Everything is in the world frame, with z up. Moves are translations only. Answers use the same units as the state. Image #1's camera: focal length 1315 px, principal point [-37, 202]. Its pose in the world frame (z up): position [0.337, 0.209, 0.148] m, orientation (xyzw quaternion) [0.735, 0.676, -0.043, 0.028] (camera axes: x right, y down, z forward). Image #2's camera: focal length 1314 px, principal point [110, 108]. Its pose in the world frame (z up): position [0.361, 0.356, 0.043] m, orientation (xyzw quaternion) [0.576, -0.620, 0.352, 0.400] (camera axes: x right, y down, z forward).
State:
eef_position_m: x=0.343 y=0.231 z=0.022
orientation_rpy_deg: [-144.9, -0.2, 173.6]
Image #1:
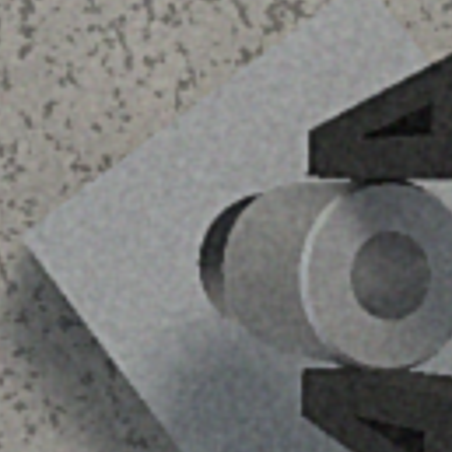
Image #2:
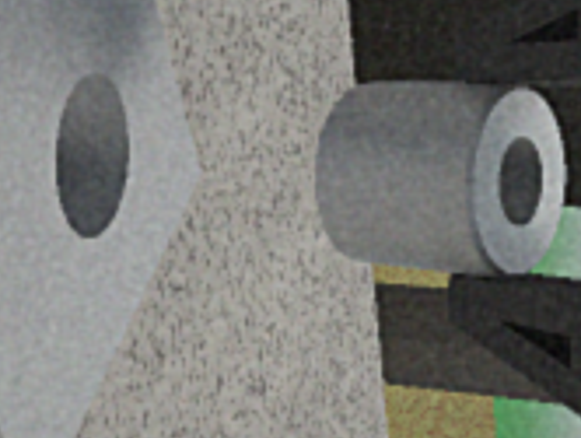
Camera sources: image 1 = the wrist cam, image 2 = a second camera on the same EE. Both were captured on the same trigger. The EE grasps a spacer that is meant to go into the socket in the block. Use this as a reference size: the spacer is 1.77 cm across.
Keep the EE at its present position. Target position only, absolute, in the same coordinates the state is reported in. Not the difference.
x=0.343 y=0.231 z=0.022
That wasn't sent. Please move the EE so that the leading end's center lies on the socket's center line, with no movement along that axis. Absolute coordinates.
x=0.344 y=0.232 z=0.022
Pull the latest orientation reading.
[-144.9, -0.2, 173.6]
